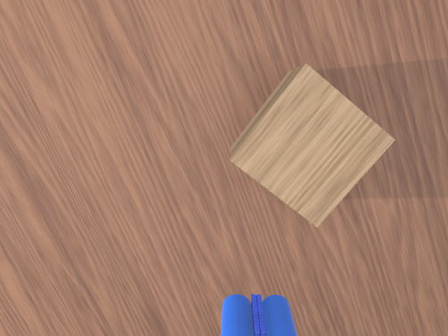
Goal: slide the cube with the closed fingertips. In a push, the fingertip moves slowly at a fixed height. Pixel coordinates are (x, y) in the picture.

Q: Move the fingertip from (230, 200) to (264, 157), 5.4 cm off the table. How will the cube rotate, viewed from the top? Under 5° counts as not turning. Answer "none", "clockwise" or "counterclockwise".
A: clockwise
